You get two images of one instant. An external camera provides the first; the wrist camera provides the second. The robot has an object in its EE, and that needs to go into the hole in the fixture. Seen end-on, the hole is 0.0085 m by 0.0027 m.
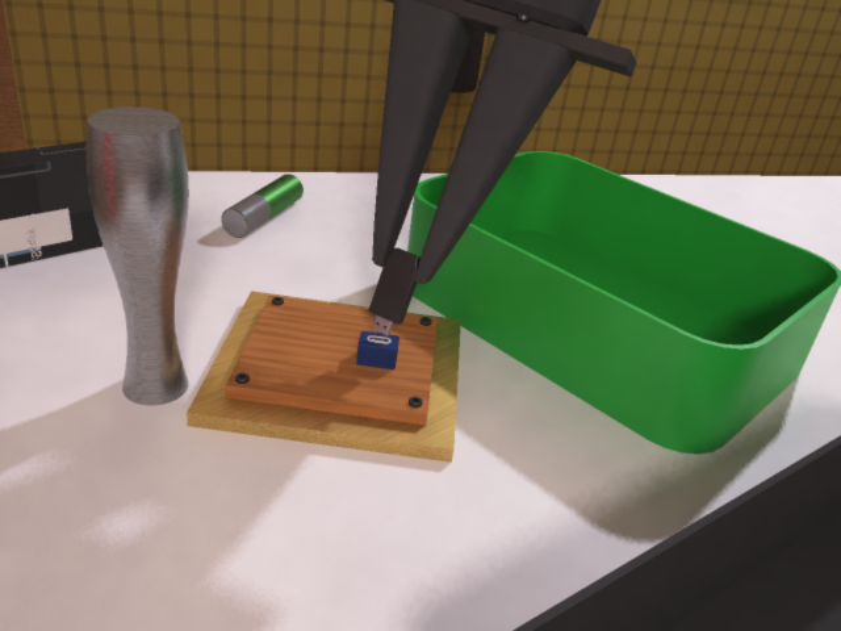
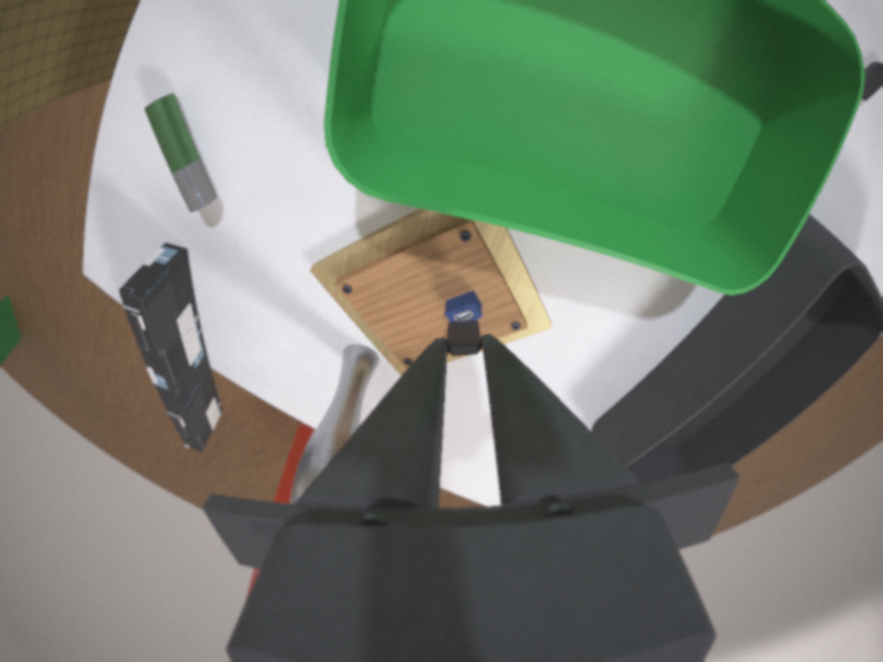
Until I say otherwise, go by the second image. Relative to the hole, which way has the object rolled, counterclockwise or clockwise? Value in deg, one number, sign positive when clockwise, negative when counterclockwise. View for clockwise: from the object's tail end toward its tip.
22
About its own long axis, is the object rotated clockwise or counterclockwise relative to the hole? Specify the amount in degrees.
clockwise, 22 degrees
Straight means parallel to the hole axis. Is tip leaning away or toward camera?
away
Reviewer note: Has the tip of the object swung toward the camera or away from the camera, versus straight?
The tip has swung 21° away from the camera.
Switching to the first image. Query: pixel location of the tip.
[380, 332]
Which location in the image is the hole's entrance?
[379, 339]
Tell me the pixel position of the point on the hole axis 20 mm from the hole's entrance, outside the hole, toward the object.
[383, 300]
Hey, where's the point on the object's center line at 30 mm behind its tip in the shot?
[402, 267]
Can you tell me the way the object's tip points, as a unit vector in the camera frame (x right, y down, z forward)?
[-0.33, 0.92, 0.23]
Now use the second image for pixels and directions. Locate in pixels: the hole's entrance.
[463, 316]
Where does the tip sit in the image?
[463, 320]
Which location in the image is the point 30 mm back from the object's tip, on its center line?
[464, 345]
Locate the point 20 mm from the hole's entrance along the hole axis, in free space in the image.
[462, 343]
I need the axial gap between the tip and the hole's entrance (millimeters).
3.9 mm
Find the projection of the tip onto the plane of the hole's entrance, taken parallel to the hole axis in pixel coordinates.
[463, 315]
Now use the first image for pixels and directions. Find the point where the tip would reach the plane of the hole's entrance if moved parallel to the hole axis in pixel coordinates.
[379, 339]
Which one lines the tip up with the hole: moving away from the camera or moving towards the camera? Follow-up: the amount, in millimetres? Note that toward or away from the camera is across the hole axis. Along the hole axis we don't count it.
0.0 mm
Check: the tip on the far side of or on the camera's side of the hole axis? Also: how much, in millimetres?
0.0 mm
